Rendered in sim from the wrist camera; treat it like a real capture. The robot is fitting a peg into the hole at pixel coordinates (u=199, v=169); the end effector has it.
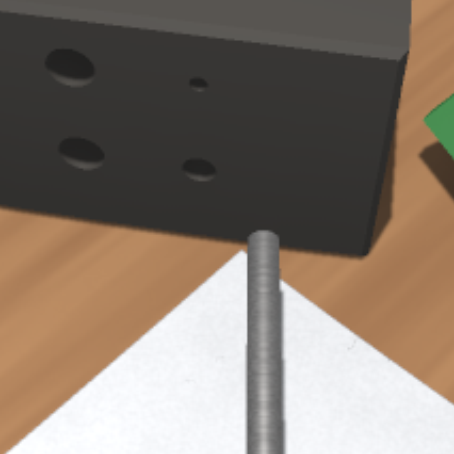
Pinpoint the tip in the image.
(263, 236)

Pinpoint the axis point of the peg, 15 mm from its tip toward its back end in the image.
(263, 334)

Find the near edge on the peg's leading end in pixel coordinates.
(265, 230)

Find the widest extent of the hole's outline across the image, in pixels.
35

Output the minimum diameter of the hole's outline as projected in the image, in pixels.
22

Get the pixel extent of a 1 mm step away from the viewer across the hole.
4.5

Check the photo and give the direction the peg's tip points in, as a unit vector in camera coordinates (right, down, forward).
[-0.04, -0.70, 0.71]

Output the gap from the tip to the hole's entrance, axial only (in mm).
10.3

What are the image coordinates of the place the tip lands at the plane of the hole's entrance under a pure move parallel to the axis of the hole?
(273, 176)
